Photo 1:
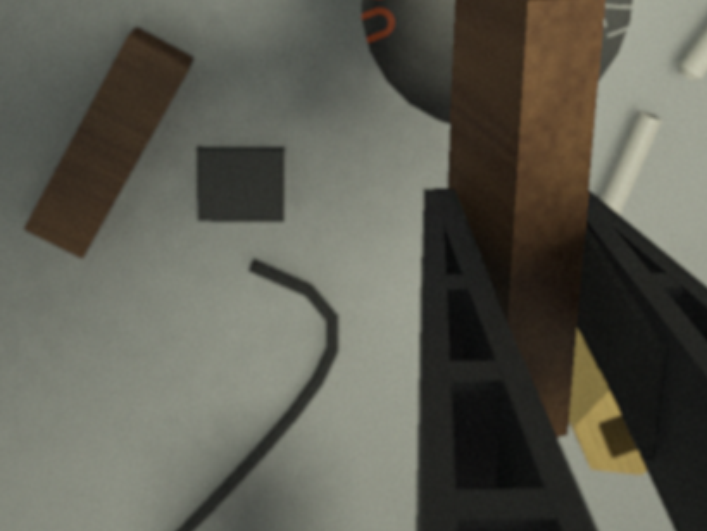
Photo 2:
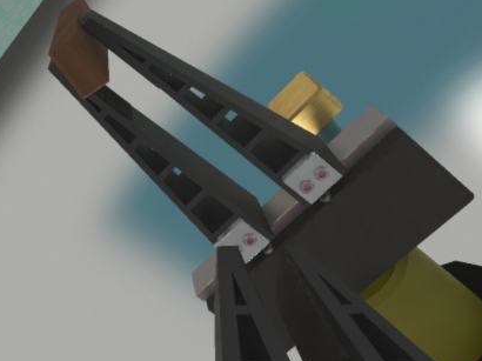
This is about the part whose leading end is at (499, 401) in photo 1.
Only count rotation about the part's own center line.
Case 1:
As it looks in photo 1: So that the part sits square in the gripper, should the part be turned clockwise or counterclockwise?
clockwise

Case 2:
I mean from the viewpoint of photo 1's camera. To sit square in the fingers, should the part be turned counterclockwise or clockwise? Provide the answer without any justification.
clockwise

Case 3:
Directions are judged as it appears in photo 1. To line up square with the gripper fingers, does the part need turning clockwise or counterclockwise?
clockwise
